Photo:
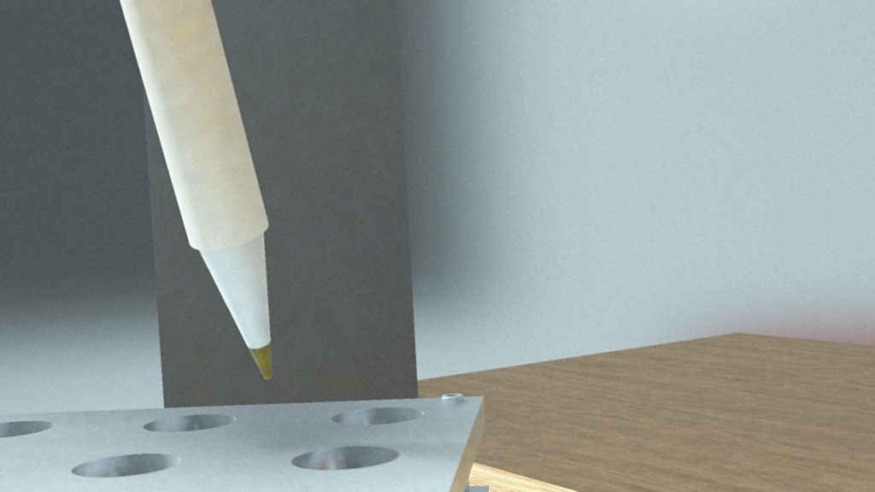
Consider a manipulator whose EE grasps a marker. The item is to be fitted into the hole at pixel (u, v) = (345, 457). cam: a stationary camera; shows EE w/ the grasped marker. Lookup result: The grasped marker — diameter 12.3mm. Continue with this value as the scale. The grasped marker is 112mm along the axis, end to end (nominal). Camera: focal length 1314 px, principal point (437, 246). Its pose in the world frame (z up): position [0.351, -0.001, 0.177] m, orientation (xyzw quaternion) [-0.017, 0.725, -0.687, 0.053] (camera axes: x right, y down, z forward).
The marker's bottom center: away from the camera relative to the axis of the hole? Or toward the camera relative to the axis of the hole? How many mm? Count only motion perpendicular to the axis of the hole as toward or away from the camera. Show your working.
Bottom at (268, 377), hole at (345, 457)
Gap along the axis ≈ 11.6 mm
Pushed straight in, it lands at (272, 448)
Its miss has a component of 14.6 px away from the camera
Scale that way ≈ 1.28 px/mm
Offset = 14.6 / 1.28 = 11.4 mm
Answer: away, 11.4 mm

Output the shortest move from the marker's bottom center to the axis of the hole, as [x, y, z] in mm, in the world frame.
[-13.4, 8.8, 0.0]

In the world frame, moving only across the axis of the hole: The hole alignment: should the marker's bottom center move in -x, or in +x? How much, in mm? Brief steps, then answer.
Move right ≈ 11.3 mm, along [-0.98, -0.21, 0.00]
Move away from the camera ≈ -11.4 mm, along [0.21, -0.98, 0.00]
x: 11.3 × -0.98 + -11.4 × 0.21 = -13.5 mm
Answer: -x, 13.5 mm

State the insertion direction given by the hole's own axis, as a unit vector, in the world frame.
[0.00, 0.00, -1.00]

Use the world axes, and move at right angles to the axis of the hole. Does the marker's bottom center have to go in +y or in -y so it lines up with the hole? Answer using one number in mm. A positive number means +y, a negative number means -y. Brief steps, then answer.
Move right ≈ 11.3 mm, along [-0.98, -0.21, 0.00]
Move away from the camera ≈ -11.4 mm, along [0.21, -0.98, 0.00]
y: 11.3 × -0.21 + -11.4 × -0.98 = 8.8 mm
Answer: +8.8

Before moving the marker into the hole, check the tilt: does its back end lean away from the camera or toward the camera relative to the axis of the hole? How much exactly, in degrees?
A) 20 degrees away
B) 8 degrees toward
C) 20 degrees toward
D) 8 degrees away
C
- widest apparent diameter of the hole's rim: 109 px
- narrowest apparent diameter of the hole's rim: 23 px
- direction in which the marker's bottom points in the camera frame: [0.18, 0.90, 0.40]
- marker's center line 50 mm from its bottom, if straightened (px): (249, 66)
